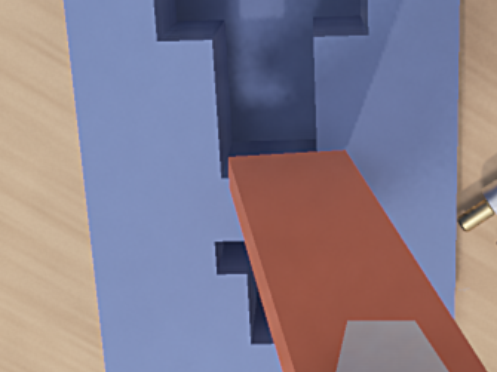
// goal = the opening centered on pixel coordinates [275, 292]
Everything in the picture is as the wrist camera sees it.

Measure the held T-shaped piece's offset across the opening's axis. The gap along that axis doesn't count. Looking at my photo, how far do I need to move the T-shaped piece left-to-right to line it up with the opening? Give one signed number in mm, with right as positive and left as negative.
-2 mm
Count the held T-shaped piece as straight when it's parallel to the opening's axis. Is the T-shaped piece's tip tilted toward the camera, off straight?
Yes.
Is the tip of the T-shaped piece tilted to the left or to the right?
The tip is tilted to the left.
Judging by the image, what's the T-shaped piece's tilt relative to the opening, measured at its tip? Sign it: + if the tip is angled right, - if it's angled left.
-11°
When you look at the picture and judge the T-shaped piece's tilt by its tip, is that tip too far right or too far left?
The tip is too far left.
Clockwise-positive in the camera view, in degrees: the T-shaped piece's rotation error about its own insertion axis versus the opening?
2°
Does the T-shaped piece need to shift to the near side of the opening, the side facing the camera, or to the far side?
far
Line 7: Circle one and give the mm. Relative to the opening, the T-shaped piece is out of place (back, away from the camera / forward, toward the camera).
Forward, toward the camera, 28 mm
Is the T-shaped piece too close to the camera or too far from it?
Too close
